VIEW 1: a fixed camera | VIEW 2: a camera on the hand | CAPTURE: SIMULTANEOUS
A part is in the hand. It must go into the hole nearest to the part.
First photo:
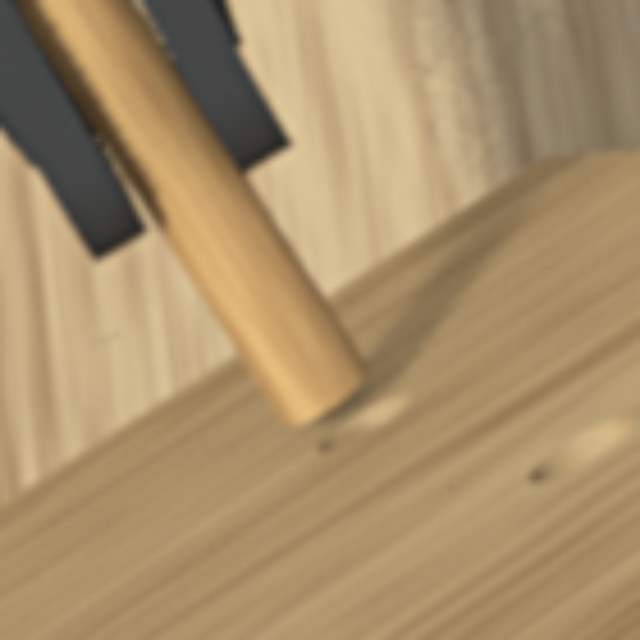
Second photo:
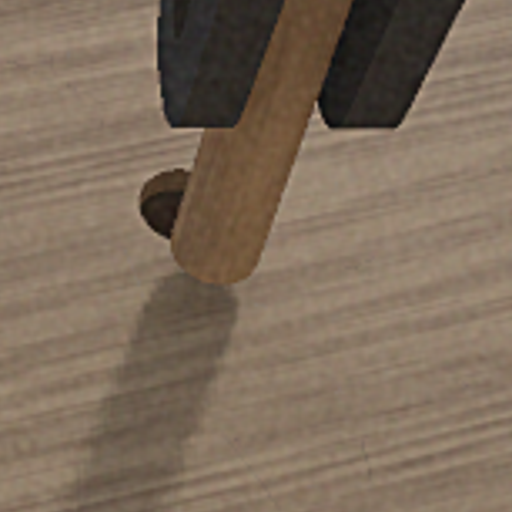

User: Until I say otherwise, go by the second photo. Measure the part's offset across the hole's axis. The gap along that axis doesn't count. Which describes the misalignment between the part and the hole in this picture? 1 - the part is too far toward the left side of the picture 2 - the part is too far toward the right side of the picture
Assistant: 2
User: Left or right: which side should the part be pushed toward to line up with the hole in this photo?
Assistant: left
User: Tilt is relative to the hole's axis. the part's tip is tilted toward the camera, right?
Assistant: yes
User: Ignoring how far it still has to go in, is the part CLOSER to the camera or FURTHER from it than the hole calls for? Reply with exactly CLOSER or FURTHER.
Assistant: CLOSER
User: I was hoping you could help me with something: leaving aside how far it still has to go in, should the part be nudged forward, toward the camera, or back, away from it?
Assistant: back
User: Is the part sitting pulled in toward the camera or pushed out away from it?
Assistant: Pulled in toward the camera, 5 mm.
